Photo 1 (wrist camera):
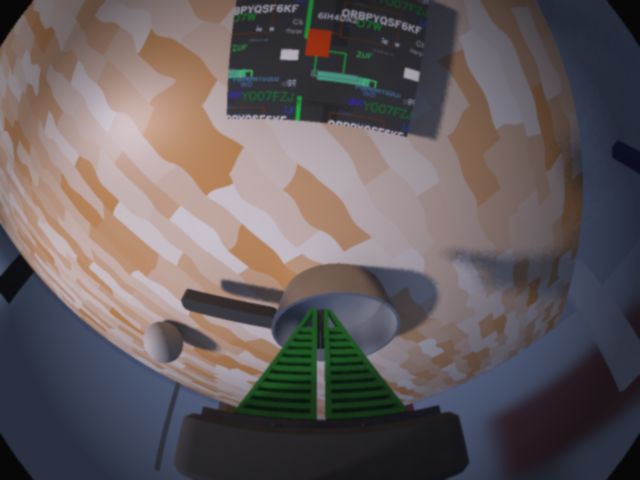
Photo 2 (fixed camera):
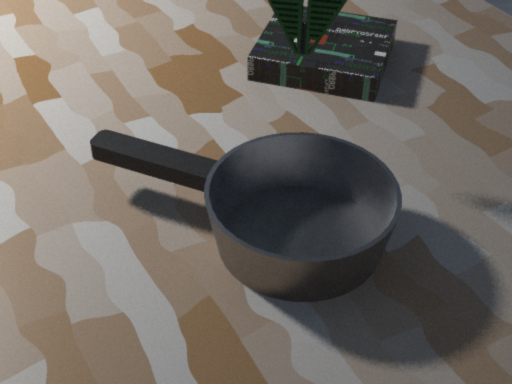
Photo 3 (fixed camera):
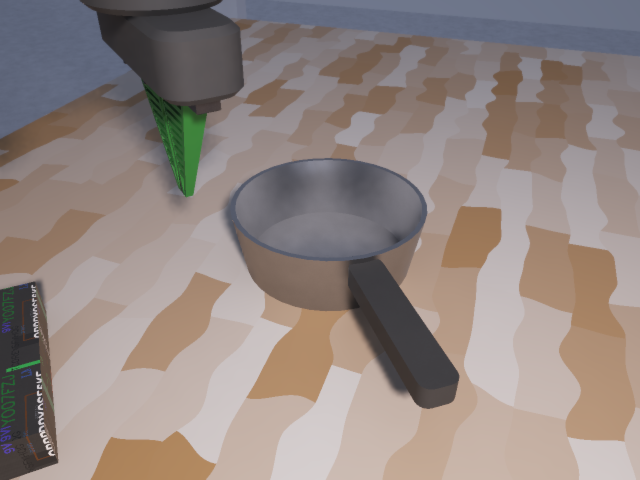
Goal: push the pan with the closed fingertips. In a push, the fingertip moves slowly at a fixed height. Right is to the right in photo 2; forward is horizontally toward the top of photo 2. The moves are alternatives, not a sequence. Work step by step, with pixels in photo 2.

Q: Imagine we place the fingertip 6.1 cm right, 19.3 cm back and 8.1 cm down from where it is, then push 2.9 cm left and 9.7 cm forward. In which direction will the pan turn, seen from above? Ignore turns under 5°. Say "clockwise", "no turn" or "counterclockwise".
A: Center of mass: (291, 219)
Path: (405, 319) to (346, 216)
Looking along the push, its line passes 4.1 cm right of the center of mass.
Pushing on the right turns it counterclockwise.
Answer: counterclockwise

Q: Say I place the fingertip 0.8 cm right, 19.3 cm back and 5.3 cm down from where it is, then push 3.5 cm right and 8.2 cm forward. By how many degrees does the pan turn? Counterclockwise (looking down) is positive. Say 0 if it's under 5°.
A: Center of mass: (291, 219)
Path: (326, 289) to (368, 201)
Looking along the push, its line passes 5.1 cm right of the center of mass.
Pushing on the right turns it counterclockwise.
Answer: 36
